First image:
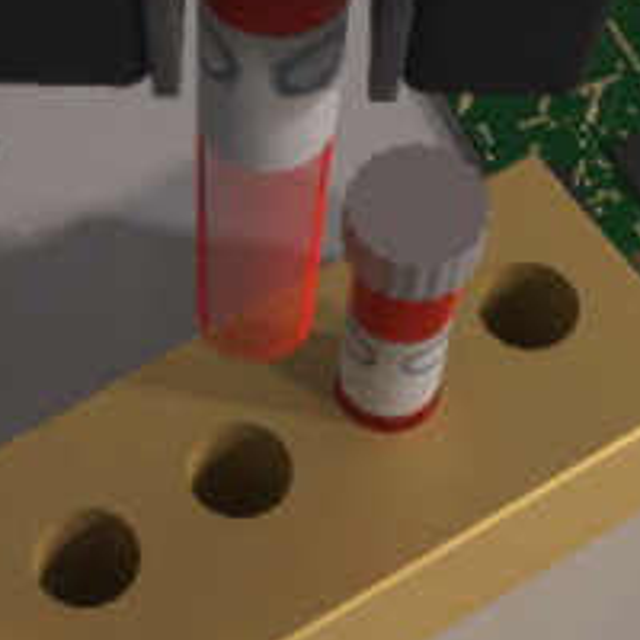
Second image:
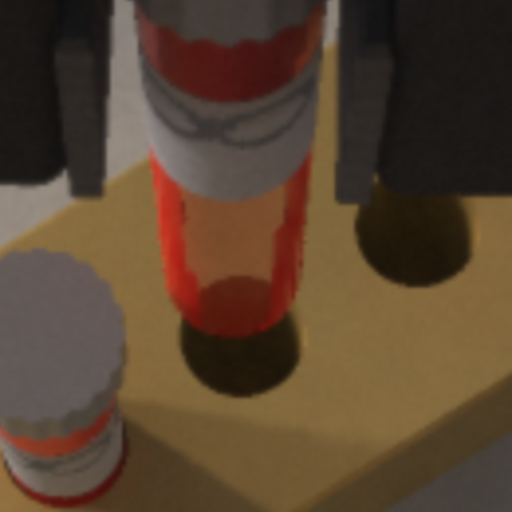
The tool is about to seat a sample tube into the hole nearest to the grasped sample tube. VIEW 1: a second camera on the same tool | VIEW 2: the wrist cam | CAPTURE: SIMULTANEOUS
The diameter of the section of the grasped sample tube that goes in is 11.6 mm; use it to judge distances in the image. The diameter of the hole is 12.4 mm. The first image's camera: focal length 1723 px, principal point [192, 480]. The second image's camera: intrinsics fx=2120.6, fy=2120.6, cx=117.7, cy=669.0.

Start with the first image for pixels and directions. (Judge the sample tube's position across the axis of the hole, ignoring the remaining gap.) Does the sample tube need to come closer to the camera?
Yes.
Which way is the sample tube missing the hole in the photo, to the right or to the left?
It's missing it to the right.
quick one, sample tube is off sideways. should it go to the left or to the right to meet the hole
to the left
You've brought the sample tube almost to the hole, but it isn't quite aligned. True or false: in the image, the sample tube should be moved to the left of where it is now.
True
